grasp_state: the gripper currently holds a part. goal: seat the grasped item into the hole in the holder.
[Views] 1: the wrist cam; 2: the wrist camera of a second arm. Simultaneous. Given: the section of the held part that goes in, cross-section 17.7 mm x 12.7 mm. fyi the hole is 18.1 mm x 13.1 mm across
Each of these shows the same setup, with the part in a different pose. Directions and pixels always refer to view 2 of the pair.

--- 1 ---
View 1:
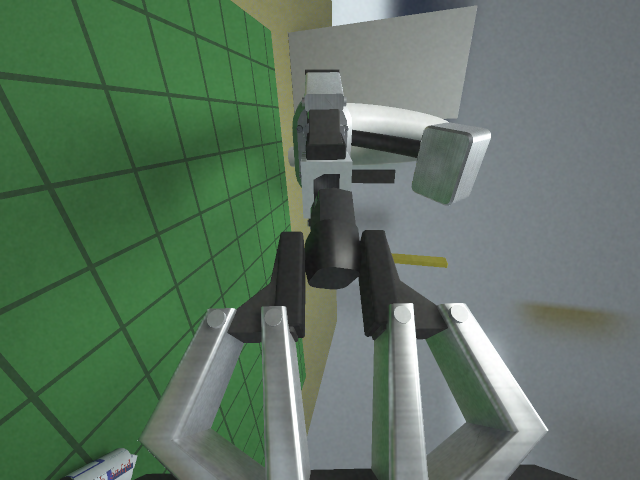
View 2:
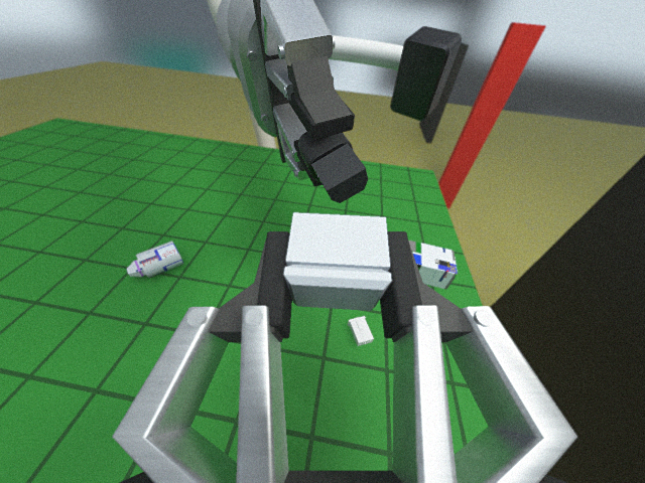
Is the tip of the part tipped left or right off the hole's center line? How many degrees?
Right, 26.6°

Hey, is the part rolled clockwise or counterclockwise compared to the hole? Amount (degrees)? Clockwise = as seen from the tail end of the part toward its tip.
Clockwise, 18.7°
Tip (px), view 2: [349, 188]
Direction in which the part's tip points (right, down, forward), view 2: [0.39, 0.78, -0.48]
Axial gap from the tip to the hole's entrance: 23.8 mm

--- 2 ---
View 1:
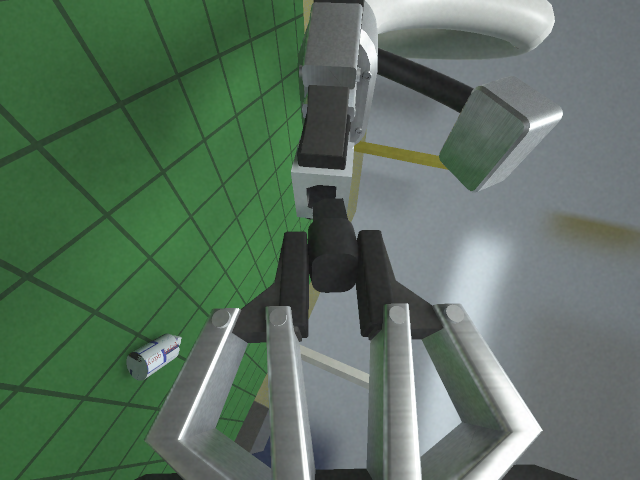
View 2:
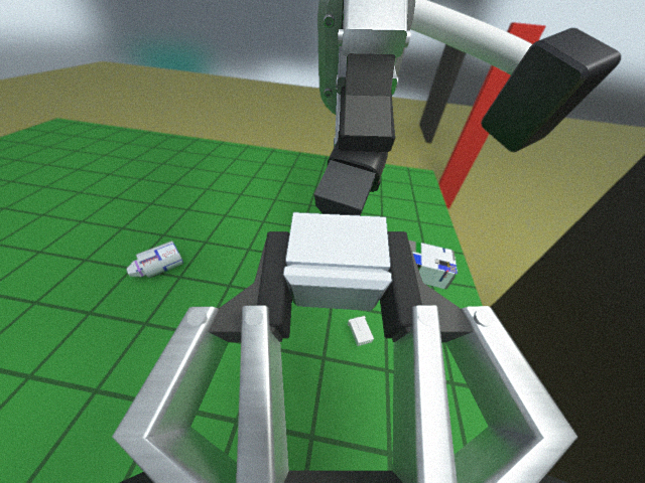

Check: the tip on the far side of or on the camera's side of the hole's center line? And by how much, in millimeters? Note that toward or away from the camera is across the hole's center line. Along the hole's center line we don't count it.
Camera's side, 3.7 mm

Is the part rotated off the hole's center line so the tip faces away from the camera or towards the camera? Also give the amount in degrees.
Away, 9.2°

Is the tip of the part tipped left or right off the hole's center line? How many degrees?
Left, 18.6°

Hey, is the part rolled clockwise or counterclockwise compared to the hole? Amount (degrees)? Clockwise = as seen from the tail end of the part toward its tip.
0.0°
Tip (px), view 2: [336, 211]
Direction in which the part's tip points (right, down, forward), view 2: [-0.37, 0.86, -0.34]
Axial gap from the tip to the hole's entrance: 8.6 mm

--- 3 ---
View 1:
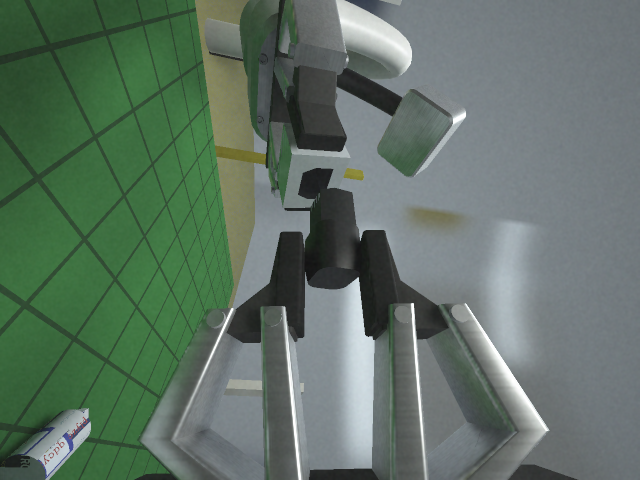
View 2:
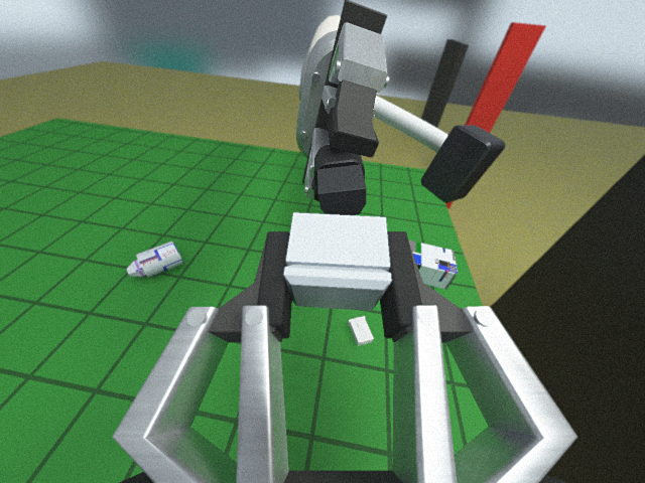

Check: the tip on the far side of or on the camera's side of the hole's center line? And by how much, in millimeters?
Camera's side, 3.2 mm

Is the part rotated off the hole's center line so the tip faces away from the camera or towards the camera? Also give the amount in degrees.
Towards, 11.0°

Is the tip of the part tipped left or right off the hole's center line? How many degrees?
Right, 5.4°

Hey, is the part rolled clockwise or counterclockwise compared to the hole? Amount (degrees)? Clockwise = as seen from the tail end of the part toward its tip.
Clockwise, 6.9°
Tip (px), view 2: [343, 204]
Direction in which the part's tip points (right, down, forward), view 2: [0.02, 0.73, -0.68]
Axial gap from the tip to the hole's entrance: 12.3 mm

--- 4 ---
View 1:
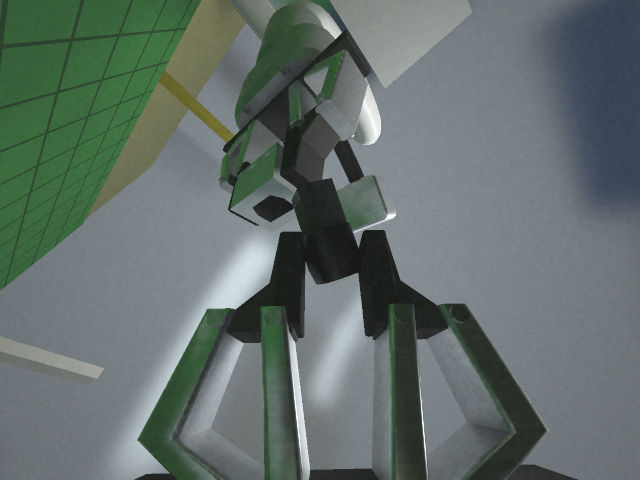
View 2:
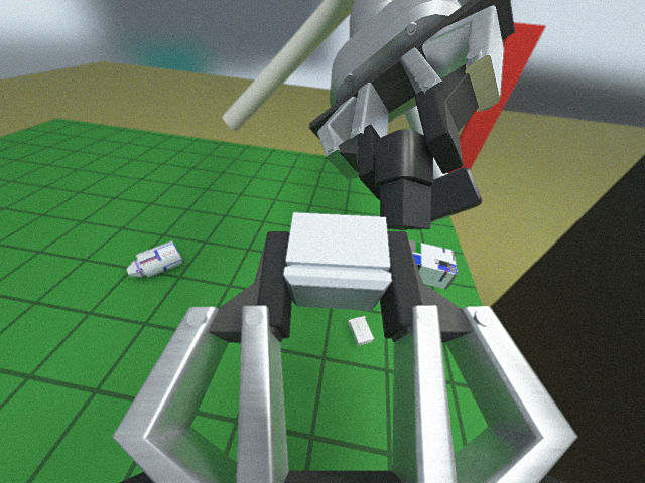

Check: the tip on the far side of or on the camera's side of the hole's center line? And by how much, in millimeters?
Far side, 7.6 mm

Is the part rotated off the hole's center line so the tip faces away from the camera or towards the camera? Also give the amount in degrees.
Away, 29.8°

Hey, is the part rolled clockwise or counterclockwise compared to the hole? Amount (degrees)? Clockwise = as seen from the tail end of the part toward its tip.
Counterclockwise, 37.6°
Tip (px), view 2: [403, 228]
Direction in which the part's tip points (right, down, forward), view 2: [-0.02, 1.00, -0.03]
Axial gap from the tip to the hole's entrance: 6.7 mm

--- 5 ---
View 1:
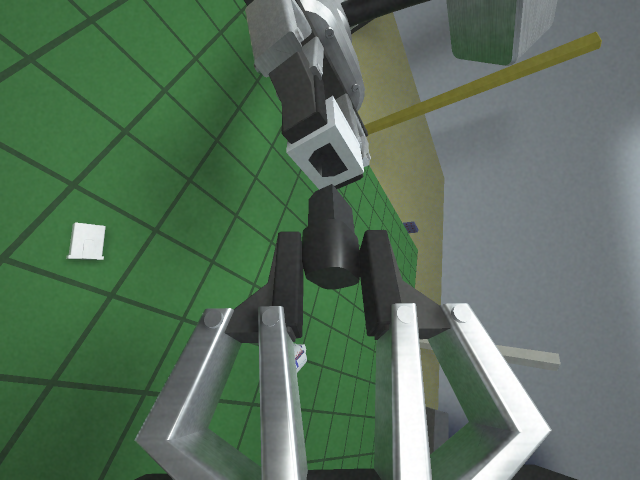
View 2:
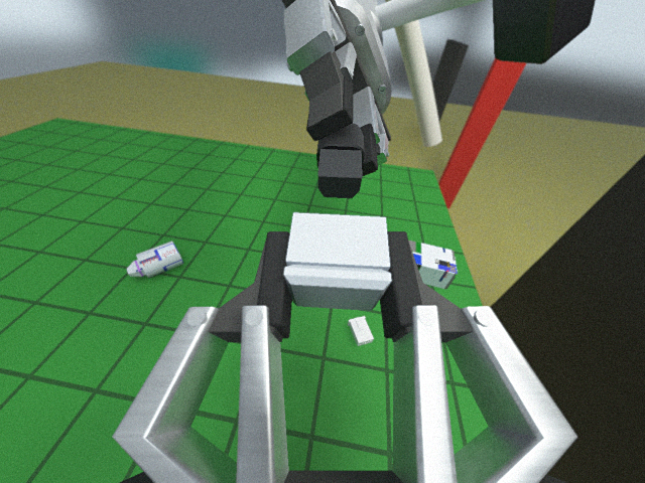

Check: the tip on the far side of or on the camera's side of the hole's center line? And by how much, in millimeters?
0.0 mm

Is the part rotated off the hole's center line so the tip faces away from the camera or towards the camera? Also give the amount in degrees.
0.0°

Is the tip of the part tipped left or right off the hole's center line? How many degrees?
0.0°

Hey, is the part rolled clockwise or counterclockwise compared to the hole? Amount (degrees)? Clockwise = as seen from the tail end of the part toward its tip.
0.0°
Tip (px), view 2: [339, 188]
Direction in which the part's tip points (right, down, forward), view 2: [-0.06, 0.85, -0.52]
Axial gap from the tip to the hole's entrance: 23.8 mm

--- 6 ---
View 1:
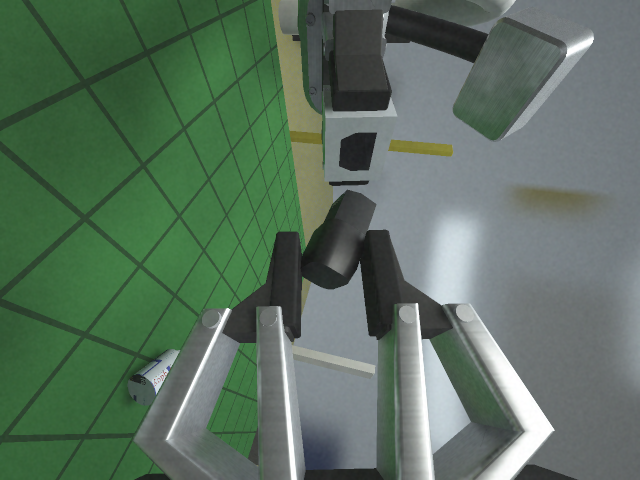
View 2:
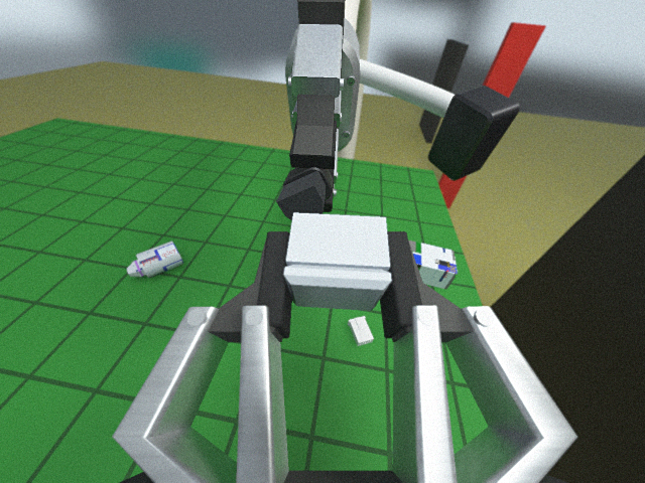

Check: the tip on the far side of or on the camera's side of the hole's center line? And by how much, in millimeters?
Far side, 2.6 mm

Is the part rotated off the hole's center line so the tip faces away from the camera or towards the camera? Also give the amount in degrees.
Towards, 23.0°

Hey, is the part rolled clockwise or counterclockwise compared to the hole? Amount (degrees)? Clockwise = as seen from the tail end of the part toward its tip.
Clockwise, 27.6°
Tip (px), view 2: [302, 206]
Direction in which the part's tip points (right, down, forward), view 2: [-0.07, 0.58, -0.81]
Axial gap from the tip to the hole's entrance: 14.3 mm
